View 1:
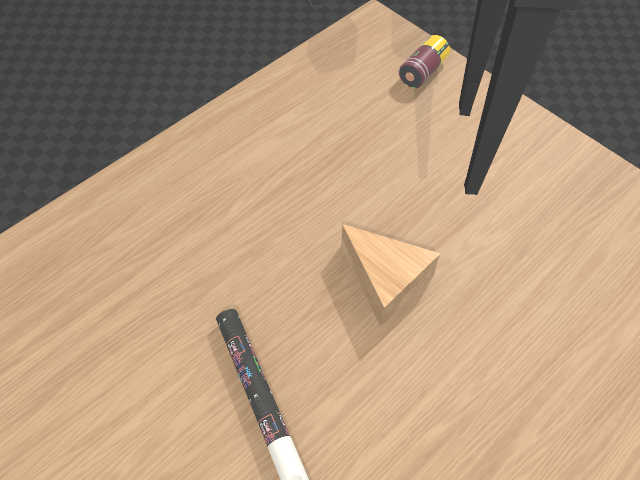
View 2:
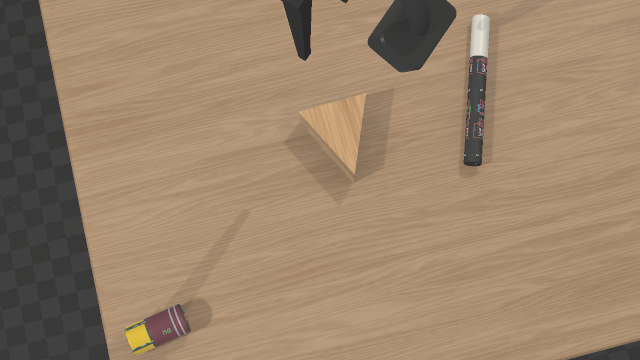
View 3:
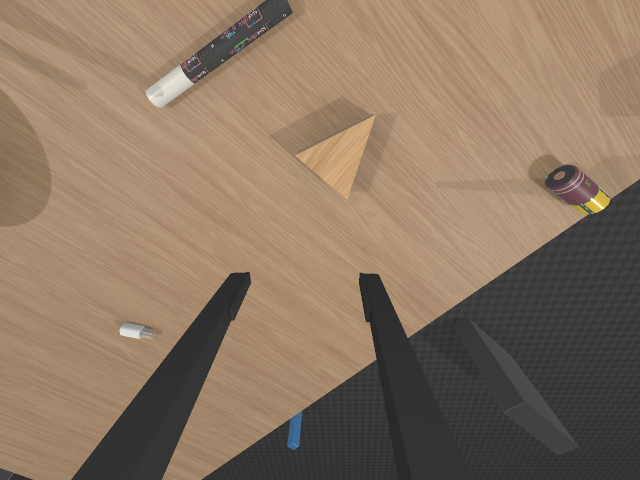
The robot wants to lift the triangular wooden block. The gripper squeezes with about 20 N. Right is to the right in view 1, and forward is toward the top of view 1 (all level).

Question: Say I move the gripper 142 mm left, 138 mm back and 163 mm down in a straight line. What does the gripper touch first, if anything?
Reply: Nothing
